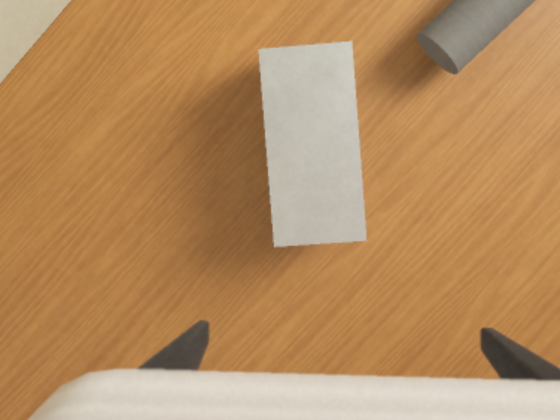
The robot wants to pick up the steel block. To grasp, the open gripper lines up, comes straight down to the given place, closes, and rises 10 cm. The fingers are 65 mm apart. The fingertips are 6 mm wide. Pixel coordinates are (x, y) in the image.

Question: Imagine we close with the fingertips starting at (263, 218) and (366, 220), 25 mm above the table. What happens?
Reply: It swings in the fingers, since they grip too far from its center of mass.
